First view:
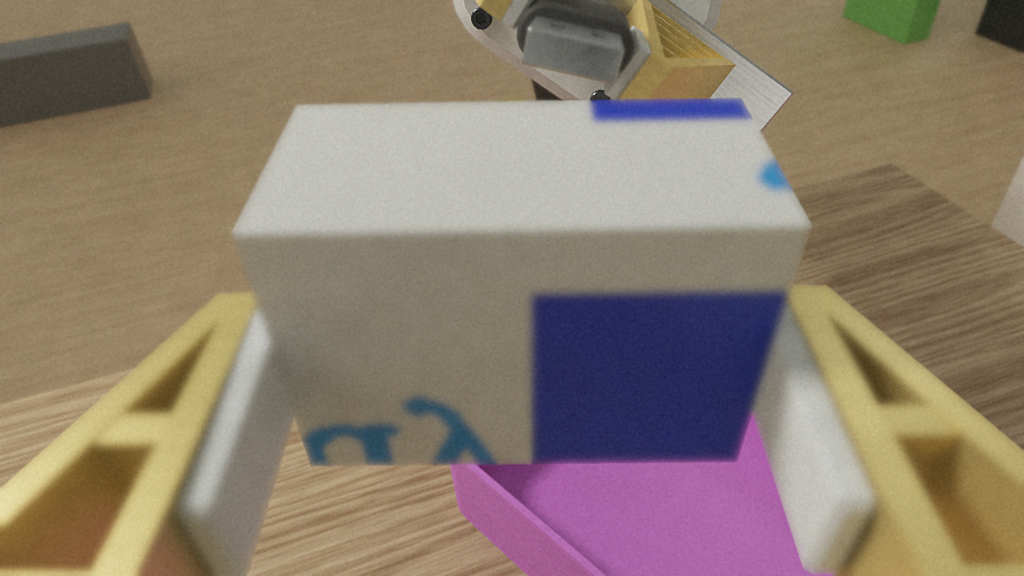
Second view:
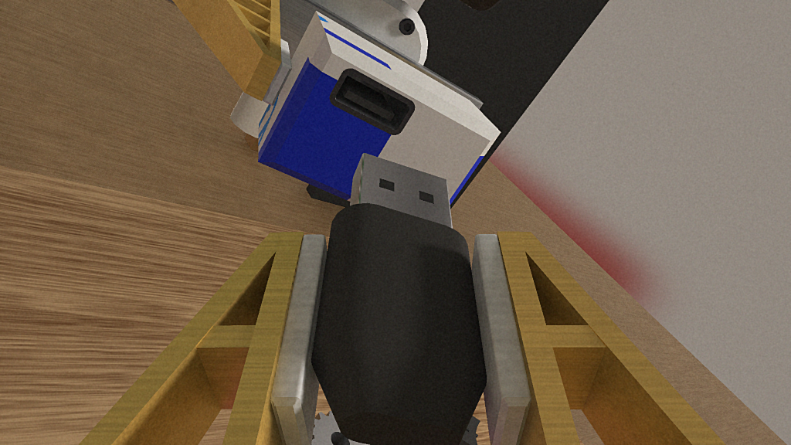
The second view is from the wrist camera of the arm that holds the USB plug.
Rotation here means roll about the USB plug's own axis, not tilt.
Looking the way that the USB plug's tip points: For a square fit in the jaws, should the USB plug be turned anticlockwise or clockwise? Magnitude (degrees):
21° anticlockwise

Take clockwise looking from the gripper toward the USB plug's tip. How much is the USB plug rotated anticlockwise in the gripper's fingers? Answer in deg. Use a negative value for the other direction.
-21

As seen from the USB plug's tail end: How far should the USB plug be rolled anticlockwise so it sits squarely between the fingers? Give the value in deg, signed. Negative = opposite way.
21

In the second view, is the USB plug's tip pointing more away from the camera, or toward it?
Away
